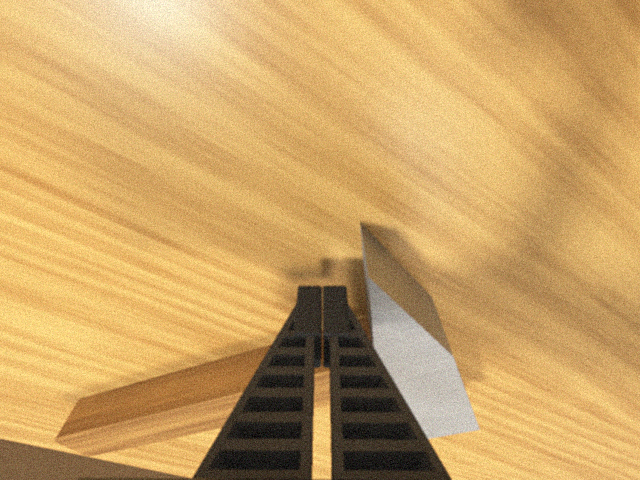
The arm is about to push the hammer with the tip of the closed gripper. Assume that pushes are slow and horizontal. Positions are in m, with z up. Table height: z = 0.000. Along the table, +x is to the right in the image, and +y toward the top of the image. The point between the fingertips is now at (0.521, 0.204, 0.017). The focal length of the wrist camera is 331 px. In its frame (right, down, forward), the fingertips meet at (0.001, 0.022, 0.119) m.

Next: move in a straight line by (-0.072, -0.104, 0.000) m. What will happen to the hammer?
It slides, and turns counterclockwise by about 20° (seen from above).

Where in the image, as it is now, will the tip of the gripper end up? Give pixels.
(190, 431)
